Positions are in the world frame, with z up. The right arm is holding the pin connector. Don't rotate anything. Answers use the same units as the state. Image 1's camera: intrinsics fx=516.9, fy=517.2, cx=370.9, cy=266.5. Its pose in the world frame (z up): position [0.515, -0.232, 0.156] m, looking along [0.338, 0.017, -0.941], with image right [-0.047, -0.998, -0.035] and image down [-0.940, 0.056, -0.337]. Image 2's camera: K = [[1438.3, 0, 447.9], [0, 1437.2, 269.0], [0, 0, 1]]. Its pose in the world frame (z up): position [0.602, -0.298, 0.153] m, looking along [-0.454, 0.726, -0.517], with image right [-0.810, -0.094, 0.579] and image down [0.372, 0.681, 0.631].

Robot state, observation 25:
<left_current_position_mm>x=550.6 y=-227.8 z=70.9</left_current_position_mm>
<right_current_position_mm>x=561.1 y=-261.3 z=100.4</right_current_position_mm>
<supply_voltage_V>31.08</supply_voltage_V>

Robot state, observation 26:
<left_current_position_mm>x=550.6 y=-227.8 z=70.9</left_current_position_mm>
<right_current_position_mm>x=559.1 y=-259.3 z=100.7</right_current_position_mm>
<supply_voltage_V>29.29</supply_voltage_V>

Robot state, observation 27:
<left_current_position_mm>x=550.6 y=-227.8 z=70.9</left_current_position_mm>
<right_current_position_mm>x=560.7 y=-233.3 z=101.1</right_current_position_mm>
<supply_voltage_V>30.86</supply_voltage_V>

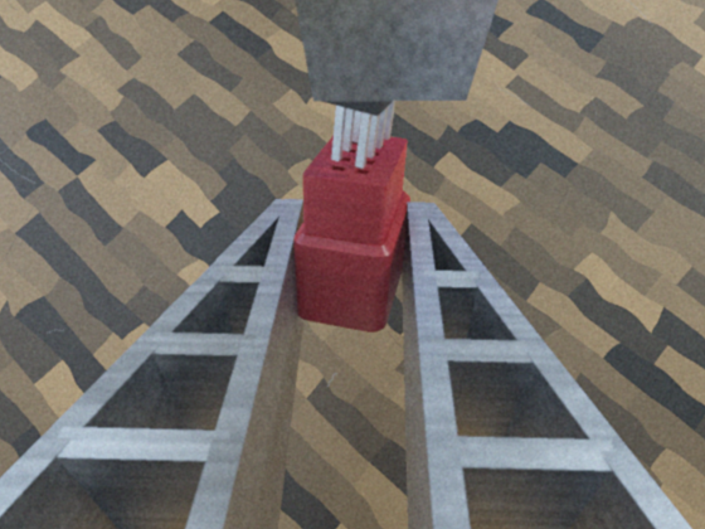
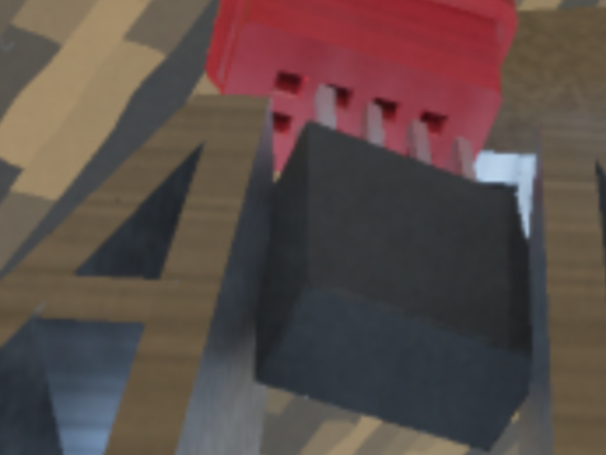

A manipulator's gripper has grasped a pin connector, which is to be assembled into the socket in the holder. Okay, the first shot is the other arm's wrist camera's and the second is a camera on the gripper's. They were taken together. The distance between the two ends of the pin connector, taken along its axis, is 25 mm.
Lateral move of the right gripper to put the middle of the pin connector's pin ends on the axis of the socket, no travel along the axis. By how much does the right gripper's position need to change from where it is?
x=1.8 y=0.4 z=-1.2
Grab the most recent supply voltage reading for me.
30.86 V
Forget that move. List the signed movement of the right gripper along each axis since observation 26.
x=1.6 y=26.0 z=0.4
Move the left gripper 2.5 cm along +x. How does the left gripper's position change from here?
x=25.0 y=0.0 z=0.0
